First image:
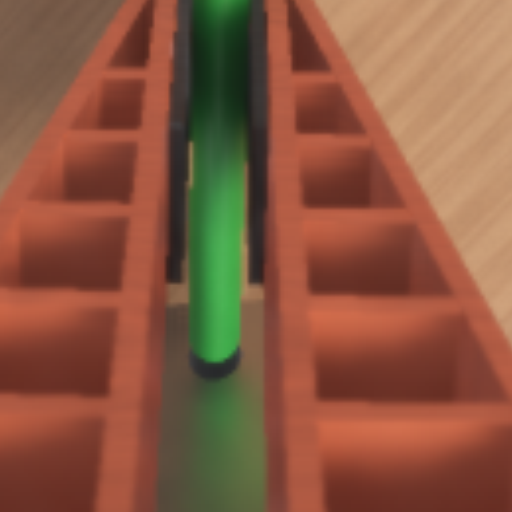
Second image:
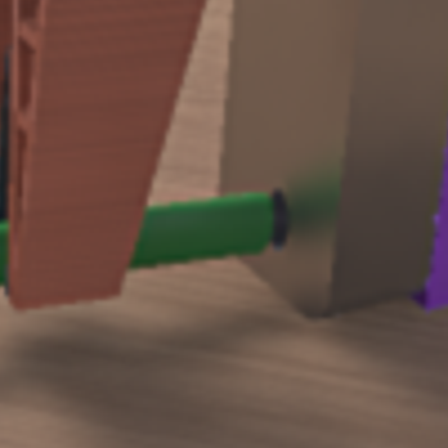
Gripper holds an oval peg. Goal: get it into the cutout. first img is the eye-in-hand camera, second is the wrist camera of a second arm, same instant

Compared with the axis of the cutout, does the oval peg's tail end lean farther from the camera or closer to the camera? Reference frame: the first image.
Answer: closer

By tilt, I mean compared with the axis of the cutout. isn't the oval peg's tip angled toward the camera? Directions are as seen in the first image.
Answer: no

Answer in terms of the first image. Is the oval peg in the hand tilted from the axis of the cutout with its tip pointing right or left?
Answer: left

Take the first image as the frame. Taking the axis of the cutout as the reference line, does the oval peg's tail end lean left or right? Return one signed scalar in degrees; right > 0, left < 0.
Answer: +5
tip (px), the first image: [213, 339]
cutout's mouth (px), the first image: [214, 355]
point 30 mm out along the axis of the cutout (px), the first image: [196, 100]
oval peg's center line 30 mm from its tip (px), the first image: [219, 90]
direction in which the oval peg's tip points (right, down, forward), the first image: [-0.02, 0.90, 0.44]
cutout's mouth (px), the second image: [277, 220]
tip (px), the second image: [265, 222]
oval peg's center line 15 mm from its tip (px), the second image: [172, 234]
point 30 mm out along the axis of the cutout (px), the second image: [96, 263]
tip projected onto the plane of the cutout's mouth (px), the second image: [277, 219]
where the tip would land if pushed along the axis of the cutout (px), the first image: [215, 355]
